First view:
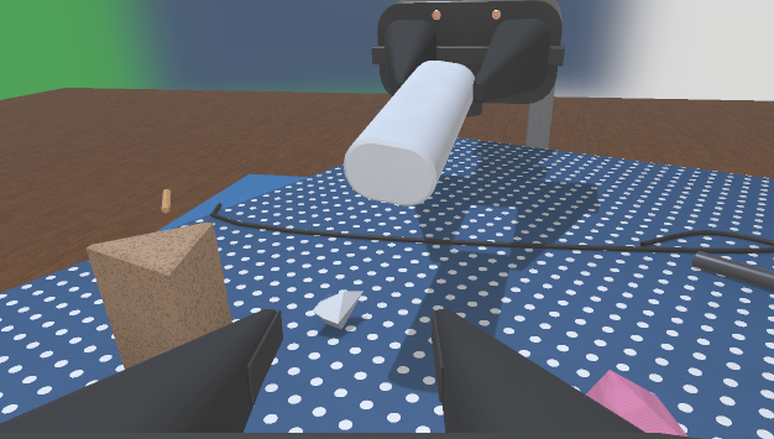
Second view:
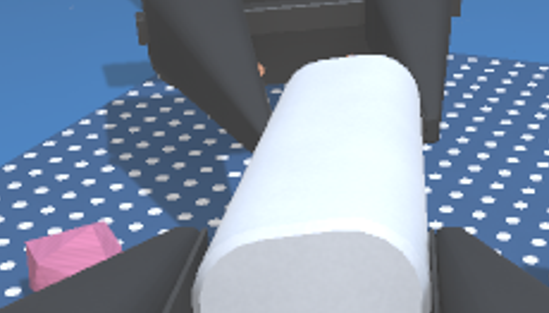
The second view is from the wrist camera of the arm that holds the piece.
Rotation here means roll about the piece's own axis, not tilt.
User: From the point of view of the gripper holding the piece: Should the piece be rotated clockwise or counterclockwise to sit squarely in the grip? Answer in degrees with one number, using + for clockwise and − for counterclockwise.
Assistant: 8
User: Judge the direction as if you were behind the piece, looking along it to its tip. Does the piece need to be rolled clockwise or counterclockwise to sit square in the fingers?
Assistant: clockwise
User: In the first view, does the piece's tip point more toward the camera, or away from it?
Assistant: toward
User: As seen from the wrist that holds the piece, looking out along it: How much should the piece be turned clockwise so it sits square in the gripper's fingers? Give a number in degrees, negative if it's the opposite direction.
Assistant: 8
